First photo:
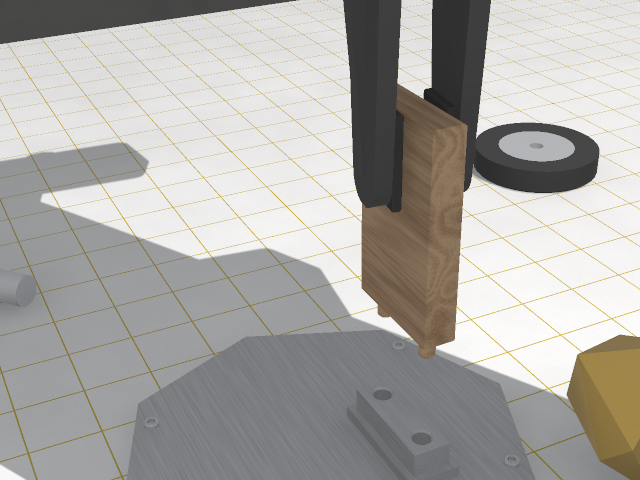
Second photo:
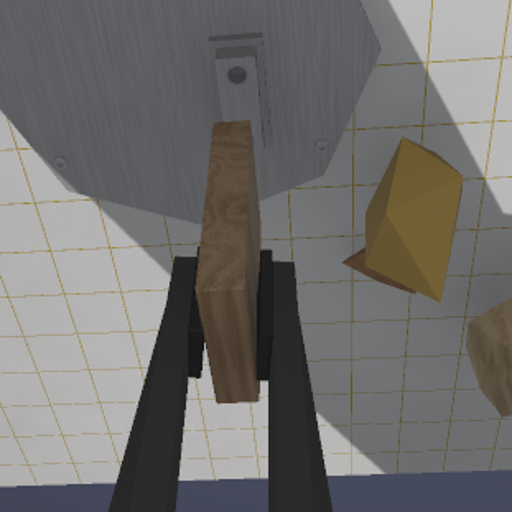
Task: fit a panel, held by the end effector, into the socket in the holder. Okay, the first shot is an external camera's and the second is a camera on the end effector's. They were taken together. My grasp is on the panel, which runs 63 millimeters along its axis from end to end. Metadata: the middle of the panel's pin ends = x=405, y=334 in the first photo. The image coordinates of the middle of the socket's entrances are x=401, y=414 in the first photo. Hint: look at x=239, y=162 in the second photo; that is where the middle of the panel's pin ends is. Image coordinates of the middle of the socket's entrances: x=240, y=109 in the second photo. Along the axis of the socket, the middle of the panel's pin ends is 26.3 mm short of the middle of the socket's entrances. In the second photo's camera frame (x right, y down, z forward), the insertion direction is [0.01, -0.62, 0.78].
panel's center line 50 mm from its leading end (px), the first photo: x=410, y=155
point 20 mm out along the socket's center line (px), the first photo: x=403, y=354
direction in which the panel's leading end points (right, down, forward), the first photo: [0.02, 0.87, 0.48]
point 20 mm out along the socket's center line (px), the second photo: x=238, y=148
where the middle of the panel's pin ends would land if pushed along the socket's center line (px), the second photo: x=241, y=110
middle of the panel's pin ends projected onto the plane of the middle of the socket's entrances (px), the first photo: x=402, y=414

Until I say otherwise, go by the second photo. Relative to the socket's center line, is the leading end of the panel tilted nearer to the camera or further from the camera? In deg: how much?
0°

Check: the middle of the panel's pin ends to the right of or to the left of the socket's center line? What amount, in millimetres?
right, 0.3 mm

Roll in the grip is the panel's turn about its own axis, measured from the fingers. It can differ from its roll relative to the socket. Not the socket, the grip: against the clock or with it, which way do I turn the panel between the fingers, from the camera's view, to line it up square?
with
